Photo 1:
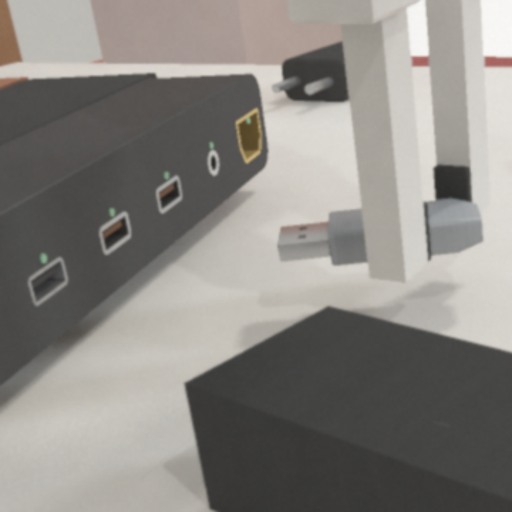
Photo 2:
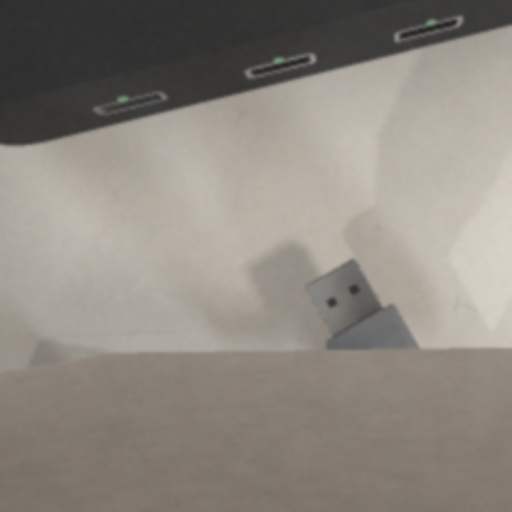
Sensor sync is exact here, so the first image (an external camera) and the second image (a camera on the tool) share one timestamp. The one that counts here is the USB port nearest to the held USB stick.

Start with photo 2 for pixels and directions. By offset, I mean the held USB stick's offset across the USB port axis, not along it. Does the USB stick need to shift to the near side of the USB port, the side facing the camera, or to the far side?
near
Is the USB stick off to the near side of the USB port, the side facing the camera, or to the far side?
far
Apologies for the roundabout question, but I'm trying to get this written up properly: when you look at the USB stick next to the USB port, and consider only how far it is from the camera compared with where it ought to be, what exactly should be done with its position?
Move it closer to the camera
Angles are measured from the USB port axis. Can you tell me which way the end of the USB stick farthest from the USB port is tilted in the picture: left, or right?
Right
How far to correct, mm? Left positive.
-0.9 mm
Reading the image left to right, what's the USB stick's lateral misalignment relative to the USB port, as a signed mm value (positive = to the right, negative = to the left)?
-0.9 mm
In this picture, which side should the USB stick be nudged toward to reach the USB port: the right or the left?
It should be nudged toward the right.
